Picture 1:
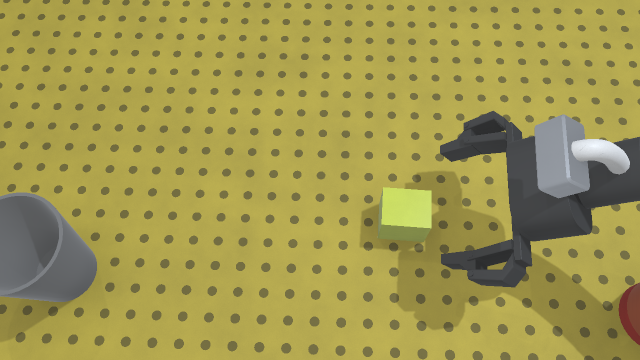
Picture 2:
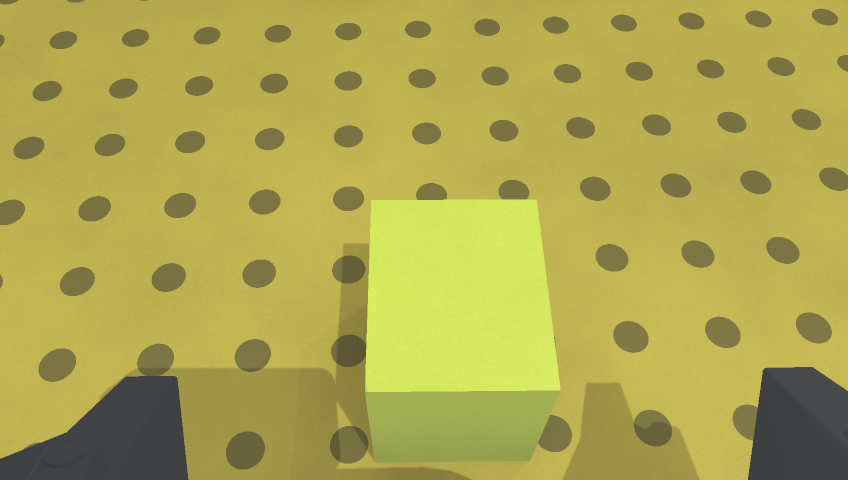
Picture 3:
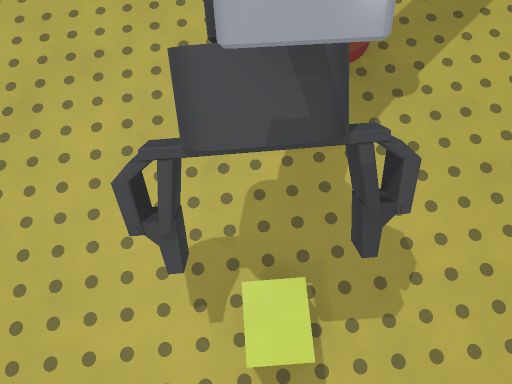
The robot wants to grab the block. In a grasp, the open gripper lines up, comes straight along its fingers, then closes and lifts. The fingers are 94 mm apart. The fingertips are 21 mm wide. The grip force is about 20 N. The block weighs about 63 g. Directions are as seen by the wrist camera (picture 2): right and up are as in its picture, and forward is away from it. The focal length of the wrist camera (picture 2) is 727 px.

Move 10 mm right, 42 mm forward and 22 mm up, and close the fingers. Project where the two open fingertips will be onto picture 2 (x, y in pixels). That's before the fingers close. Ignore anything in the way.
[289, 286] and [713, 281]

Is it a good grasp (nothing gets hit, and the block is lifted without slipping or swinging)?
Yes

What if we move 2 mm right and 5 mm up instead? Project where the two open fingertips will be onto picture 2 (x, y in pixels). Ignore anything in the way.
[193, 404] and [764, 396]
